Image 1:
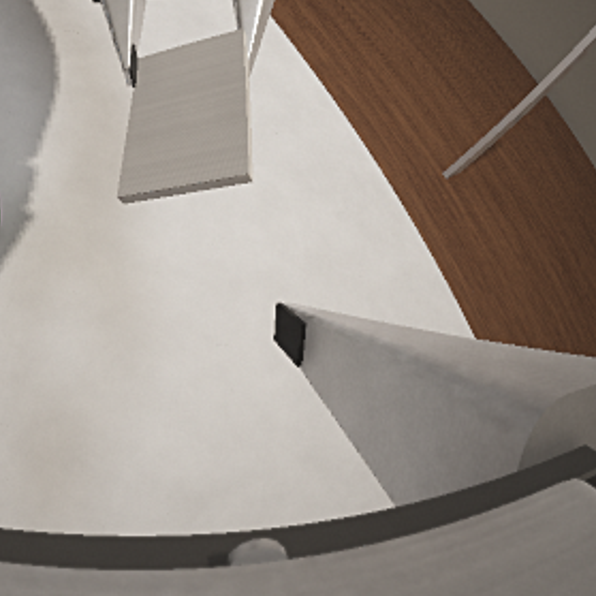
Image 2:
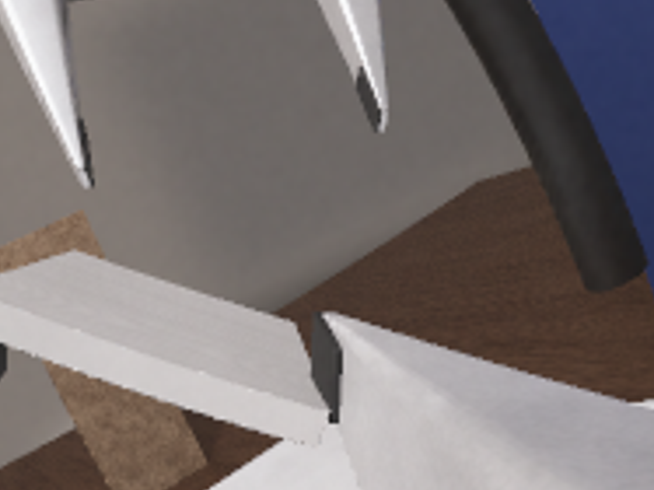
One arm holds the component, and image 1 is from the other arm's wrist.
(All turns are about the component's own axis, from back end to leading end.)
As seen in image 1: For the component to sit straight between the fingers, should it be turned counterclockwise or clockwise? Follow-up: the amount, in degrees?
17° clockwise

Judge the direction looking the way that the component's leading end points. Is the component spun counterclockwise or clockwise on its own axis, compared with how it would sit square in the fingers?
Clockwise

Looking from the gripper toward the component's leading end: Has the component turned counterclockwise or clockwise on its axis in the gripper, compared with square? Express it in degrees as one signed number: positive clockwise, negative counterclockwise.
17

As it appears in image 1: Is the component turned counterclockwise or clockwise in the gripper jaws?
Counterclockwise
